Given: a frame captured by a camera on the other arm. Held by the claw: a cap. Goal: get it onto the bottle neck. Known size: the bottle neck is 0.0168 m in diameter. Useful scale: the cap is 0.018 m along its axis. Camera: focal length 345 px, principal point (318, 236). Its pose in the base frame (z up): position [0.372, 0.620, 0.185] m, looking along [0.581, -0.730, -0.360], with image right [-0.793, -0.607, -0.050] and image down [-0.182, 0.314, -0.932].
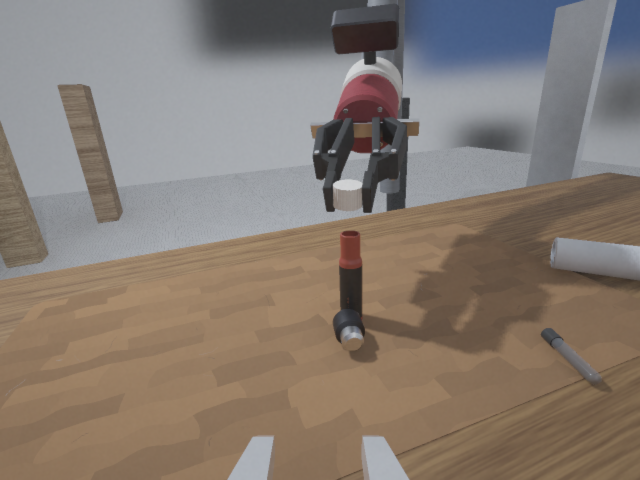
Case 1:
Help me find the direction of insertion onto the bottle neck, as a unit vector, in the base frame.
[0.00, 0.00, -1.00]

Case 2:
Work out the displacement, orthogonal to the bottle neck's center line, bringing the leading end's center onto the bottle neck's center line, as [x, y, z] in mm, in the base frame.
[-4.0, 3.5, 0.0]

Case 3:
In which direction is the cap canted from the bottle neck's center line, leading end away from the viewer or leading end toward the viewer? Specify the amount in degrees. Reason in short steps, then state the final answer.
If it were straight, the cap would be seen about 74° from end-on
It's seen about 66° from end-on
Its top leans 74 - 66 = 8° toward the viewer, so its leading end points away from the viewer
=> 8° away

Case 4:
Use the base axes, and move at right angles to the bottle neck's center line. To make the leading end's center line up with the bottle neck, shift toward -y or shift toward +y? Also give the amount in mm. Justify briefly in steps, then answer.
Move to the right ≈ 1.4 mm, along [-0.84, -0.54, 0.00]
Move away from the viewer ≈ -5.1 mm, along [0.54, -0.84, 0.00]
y: 1.4 × -0.54 + -5.1 × -0.84 = 3.5 mm
=> 3.5 mm +y

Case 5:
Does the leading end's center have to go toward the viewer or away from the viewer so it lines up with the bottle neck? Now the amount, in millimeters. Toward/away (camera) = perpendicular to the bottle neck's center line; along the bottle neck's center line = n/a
Can't tell exactly from this view: somewhere between 10.0 mm toward and 0.0 mm. I'd look again from closer, or from another side.
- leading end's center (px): (347, 205)
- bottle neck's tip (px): (350, 233)
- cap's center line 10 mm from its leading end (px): (347, 193)
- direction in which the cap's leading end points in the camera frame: [0.03, 0.87, 0.49]
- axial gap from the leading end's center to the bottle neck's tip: 23.0 mm
